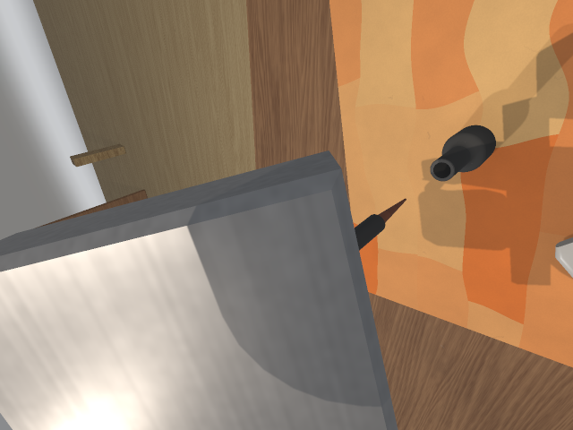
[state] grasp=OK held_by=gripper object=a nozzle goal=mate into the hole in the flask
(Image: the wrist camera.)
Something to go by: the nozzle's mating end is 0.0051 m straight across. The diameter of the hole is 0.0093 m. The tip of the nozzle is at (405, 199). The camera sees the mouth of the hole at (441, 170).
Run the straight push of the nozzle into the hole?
Yes. It's lined up and straight, so push it straight in.
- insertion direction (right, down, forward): [0.68, -0.39, 0.61]
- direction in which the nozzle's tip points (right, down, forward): [0.68, -0.39, 0.62]
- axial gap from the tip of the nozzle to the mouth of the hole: 43 mm
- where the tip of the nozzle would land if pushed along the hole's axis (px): (440, 171)
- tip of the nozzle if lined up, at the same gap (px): (407, 198)
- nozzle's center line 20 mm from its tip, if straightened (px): (385, 216)
